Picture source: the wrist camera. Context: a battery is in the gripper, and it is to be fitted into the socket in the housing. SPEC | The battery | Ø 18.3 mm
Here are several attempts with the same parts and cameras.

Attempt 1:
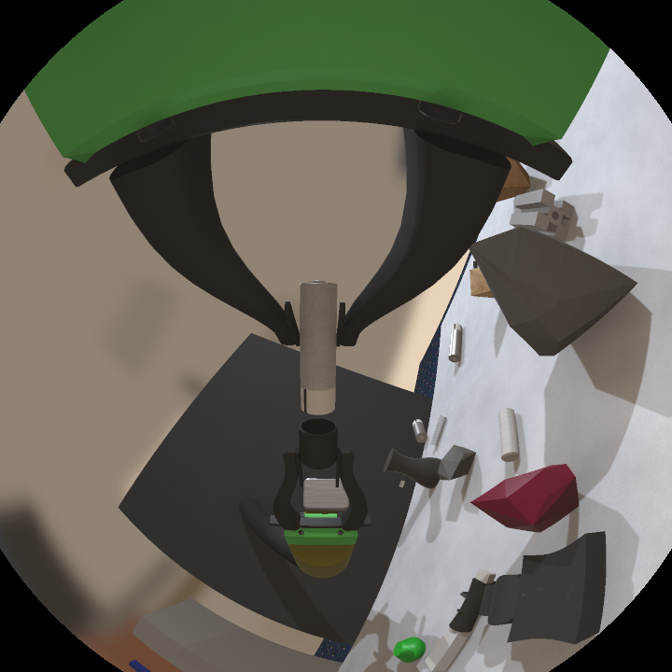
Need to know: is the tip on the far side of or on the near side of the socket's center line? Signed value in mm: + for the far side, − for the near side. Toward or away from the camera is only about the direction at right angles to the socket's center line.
0.0
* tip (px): x=318, y=407
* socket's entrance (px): x=318, y=425

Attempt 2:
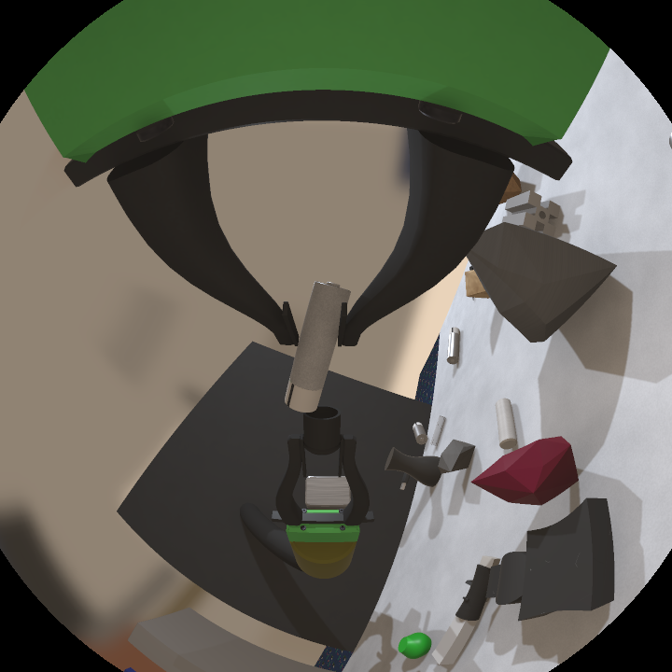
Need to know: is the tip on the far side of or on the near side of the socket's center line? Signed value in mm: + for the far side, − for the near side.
-6.0
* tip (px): x=300, y=403
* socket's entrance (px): x=321, y=412

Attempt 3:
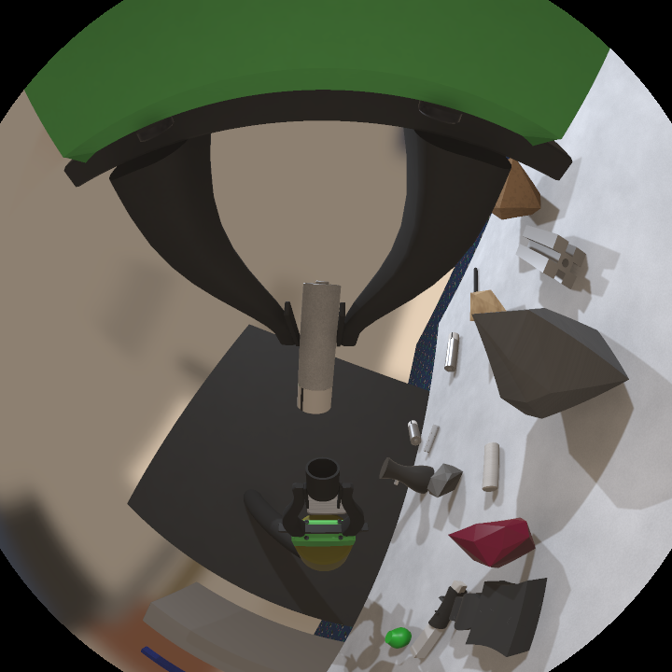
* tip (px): x=313, y=406
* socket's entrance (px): x=322, y=467

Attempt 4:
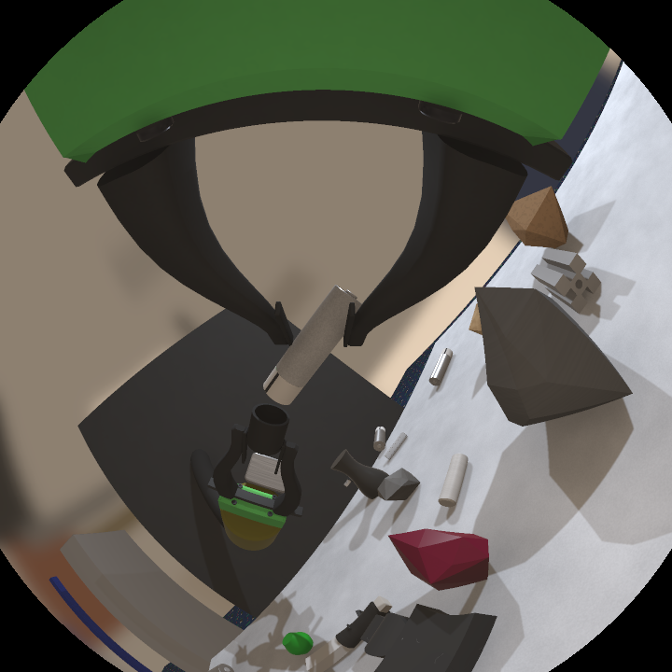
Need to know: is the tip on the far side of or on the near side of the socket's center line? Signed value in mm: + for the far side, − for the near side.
+1.8
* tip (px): x=277, y=393
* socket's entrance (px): x=271, y=414
